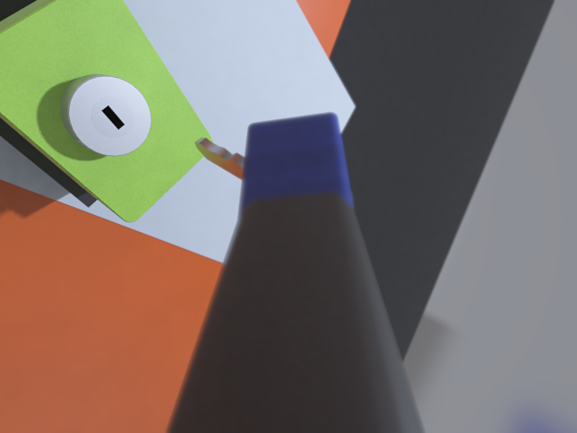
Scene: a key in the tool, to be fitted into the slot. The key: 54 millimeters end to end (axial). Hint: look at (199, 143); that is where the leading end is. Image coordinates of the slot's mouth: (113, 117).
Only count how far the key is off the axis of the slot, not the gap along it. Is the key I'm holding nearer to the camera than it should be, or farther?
It's farther than it should be.
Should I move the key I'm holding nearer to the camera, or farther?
I should move it nearer.
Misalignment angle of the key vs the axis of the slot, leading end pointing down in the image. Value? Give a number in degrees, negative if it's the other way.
-8
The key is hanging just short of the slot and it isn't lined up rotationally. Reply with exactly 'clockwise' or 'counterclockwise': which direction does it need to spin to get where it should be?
counterclockwise
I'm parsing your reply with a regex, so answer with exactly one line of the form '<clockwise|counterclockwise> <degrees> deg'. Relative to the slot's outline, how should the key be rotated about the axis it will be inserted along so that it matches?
counterclockwise 5 deg
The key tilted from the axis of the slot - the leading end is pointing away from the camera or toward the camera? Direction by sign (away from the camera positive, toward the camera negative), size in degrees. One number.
-7
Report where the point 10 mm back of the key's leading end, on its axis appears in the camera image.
(220, 155)
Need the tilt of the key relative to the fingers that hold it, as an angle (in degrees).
48
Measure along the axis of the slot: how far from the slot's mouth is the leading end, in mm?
38.0 mm
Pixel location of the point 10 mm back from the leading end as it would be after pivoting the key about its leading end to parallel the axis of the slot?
(219, 149)
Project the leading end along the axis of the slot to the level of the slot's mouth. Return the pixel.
(142, 124)
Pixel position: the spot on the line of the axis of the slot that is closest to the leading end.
(167, 136)
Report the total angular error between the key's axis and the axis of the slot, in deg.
10
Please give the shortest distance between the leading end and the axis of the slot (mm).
10.1
